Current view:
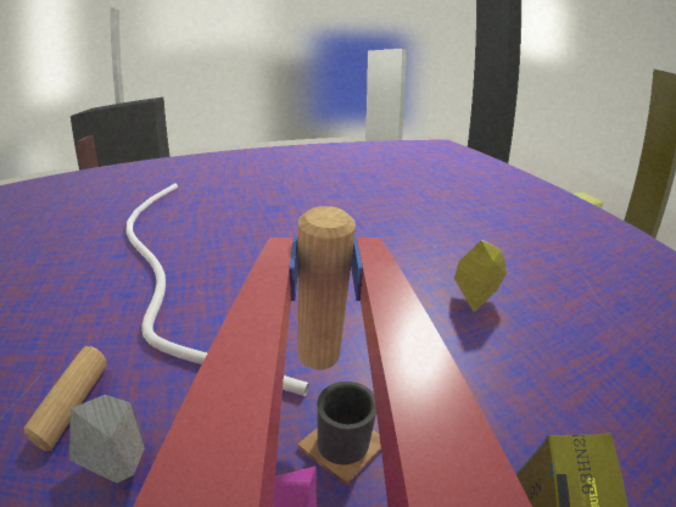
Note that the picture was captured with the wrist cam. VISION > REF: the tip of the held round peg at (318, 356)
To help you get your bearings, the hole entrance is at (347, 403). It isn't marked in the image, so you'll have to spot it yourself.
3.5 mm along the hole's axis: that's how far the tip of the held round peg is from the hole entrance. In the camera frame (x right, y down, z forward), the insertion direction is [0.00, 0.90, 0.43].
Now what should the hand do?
Tilt the held round peg's tail end 3 degrees to the left and 5 degrees further from the camera, pivoting on its leading end. Move the held round peg 11.6 mm to the right and 20.6 mm nearer to the camera. Then slide it straight in.
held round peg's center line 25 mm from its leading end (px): (321, 312)
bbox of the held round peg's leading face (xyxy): [302, 344, 334, 368]
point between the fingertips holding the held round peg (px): (324, 250)
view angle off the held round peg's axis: 38 degrees
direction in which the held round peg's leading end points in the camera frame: [-0.04, 0.86, 0.51]
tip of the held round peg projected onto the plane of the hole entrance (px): (318, 361)
